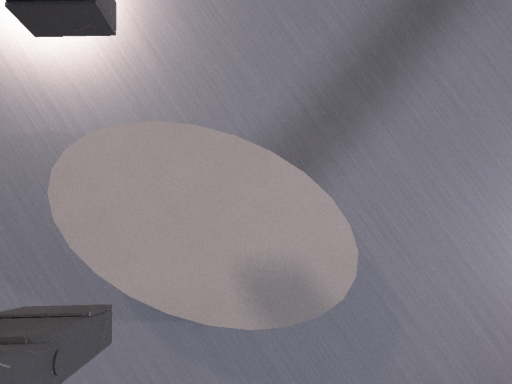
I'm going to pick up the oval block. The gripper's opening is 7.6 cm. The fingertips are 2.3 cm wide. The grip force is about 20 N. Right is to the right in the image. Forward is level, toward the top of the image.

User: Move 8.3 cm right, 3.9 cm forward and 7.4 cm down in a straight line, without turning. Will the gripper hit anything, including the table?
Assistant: No.
